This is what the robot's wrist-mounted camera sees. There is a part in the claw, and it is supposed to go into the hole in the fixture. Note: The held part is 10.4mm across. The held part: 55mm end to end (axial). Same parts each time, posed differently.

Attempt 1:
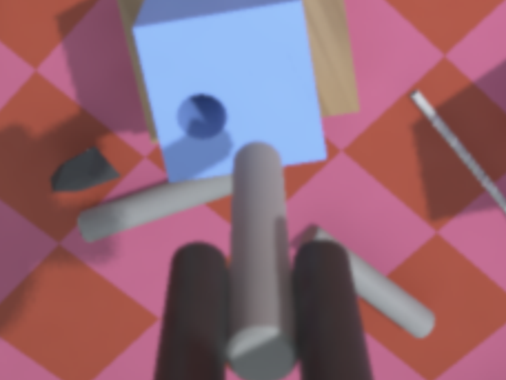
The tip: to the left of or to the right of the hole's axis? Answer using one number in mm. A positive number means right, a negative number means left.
12.8

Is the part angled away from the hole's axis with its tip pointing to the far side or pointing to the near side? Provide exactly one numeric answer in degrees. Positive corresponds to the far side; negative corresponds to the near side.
0
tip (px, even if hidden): [257, 161]
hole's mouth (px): [201, 116]
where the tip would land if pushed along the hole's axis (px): [256, 118]
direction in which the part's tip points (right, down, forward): [0.01, -0.31, 0.95]

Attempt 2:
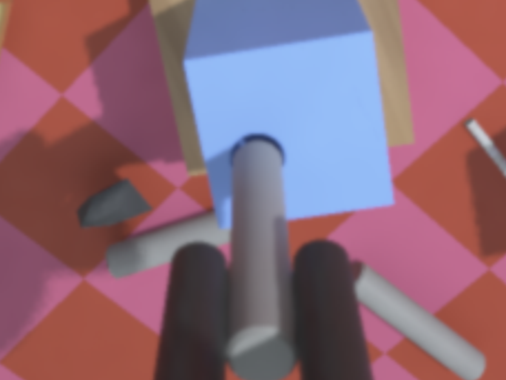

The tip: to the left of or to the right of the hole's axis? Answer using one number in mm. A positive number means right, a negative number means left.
0.0

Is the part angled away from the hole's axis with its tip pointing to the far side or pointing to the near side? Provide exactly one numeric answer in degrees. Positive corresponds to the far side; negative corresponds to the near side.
0

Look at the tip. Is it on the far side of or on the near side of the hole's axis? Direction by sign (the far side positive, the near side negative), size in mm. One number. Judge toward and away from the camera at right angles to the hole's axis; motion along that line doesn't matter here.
0.0
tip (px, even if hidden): [257, 161]
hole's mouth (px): [257, 158]
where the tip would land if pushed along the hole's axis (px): [257, 158]
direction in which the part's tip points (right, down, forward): [0.01, -0.31, 0.95]

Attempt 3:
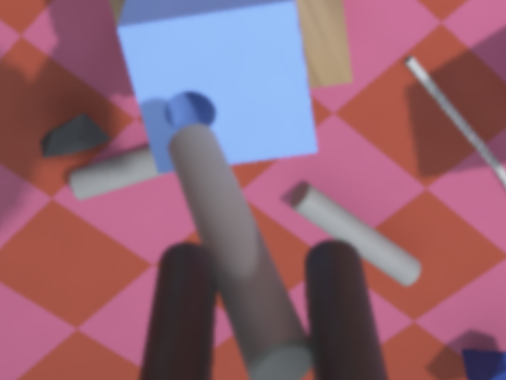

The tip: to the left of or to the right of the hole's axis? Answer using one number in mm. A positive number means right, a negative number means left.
1.0

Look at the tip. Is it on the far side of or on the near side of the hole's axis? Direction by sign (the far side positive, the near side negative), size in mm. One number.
-4.8
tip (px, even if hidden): [191, 142]
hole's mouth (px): [190, 112]
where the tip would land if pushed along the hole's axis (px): [196, 95]
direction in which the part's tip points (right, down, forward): [-0.30, -0.43, 0.85]

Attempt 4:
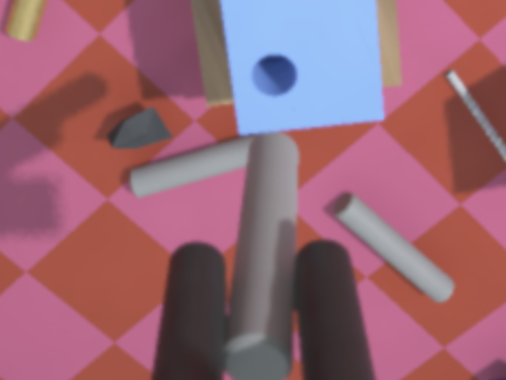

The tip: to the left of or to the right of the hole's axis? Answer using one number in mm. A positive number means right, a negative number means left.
-1.6

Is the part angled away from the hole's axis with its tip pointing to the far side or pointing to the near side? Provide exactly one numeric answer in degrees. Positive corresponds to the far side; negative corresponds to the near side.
-4

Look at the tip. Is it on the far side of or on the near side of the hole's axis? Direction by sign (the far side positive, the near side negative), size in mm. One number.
-0.5
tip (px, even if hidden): [273, 150]
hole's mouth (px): [274, 75]
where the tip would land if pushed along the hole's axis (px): [268, 73]
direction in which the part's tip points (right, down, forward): [0.08, -0.37, 0.92]

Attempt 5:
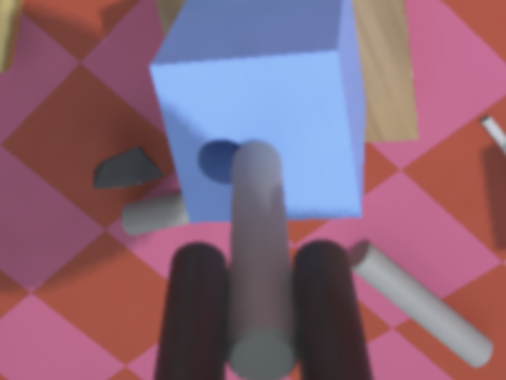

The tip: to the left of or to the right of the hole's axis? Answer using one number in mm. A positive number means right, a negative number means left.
6.7

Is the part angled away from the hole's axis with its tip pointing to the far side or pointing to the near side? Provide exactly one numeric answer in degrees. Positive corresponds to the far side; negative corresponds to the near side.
8

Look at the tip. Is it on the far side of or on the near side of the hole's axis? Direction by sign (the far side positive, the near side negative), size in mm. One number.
-3.3
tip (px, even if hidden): [257, 161]
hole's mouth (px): [224, 162]
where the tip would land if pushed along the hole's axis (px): [258, 158]
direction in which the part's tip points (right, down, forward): [0.01, -0.31, 0.95]

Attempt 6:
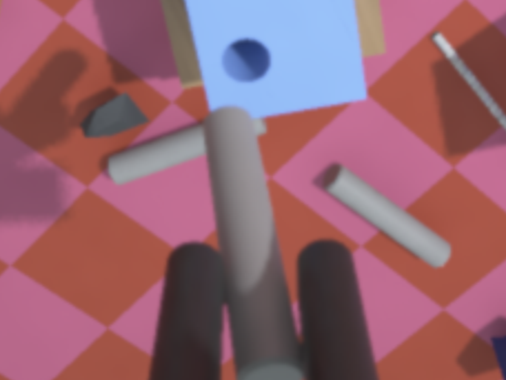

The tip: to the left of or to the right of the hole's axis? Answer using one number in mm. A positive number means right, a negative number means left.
-4.9

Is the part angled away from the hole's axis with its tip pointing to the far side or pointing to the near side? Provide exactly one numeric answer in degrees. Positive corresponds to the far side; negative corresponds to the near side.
-12

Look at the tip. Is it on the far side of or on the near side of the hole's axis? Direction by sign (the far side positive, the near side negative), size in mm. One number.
-0.9
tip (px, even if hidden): [227, 122]
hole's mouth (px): [246, 60]
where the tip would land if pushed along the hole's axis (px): [225, 58]
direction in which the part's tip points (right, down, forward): [-0.13, -0.55, 0.82]

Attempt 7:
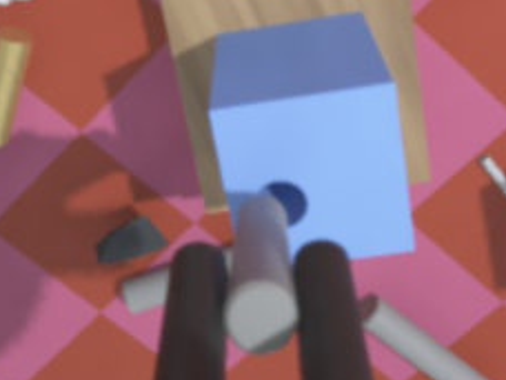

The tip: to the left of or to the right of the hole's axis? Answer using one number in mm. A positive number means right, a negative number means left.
-4.2

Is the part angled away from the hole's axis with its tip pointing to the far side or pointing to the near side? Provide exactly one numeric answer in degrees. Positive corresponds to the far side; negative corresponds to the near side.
19

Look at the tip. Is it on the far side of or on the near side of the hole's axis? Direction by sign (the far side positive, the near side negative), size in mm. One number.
1.1
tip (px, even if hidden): [261, 218]
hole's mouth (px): [280, 205]
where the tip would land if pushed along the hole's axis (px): [261, 210]
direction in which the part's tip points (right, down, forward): [0.03, 0.03, 1.00]

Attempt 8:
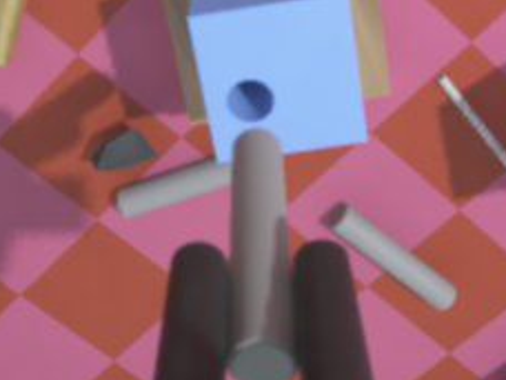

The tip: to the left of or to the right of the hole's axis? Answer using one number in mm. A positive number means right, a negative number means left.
1.2

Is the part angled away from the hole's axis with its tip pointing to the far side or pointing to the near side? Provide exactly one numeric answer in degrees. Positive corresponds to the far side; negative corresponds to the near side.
-4

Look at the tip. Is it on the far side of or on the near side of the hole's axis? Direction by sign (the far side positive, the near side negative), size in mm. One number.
-4.8
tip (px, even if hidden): [256, 146]
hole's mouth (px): [250, 101]
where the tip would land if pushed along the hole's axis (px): [255, 83]
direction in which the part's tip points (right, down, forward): [0.01, -0.40, 0.92]
